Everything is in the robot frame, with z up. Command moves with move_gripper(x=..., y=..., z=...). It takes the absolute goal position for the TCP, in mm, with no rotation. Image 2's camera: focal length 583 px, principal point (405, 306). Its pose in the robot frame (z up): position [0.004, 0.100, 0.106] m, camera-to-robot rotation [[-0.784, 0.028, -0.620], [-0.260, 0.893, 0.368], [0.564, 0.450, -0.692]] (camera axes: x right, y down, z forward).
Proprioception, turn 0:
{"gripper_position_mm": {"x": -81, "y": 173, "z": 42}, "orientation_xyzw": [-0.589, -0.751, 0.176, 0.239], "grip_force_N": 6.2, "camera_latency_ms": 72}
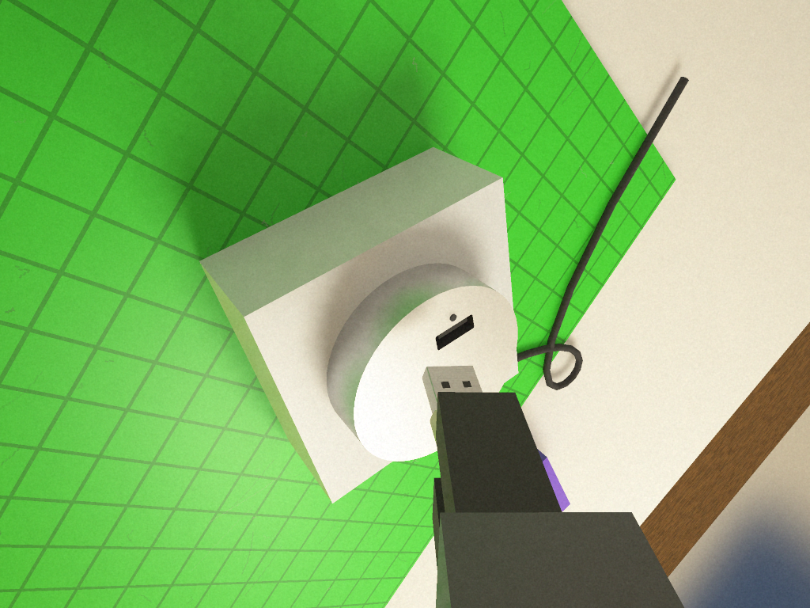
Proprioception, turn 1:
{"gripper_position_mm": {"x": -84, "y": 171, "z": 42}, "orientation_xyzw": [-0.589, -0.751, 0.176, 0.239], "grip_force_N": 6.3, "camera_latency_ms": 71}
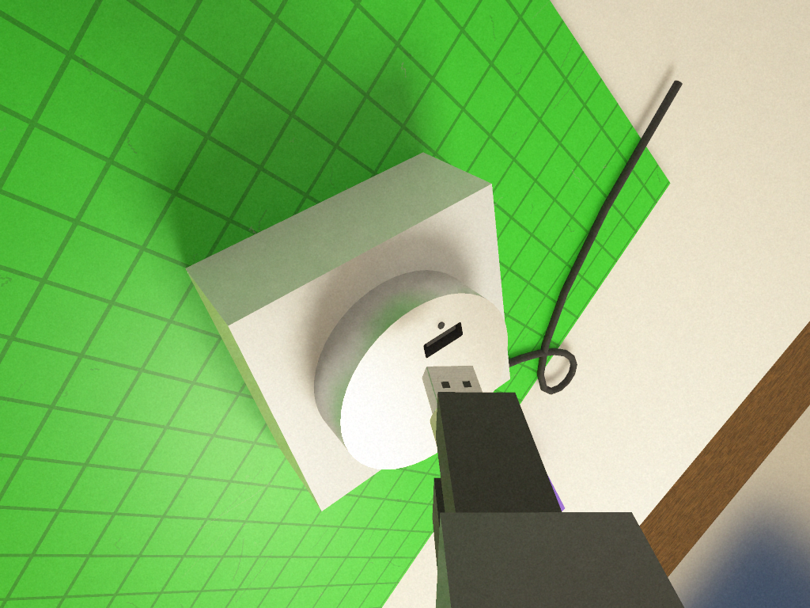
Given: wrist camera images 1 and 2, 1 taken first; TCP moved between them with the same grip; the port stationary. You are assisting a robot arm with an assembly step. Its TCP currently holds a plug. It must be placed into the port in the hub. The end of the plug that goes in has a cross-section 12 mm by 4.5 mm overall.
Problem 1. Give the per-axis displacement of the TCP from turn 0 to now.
{"x": -3, "y": -2, "z": 0}

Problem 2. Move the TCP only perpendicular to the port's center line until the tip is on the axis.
move_gripper(x=-92, y=170, z=42)
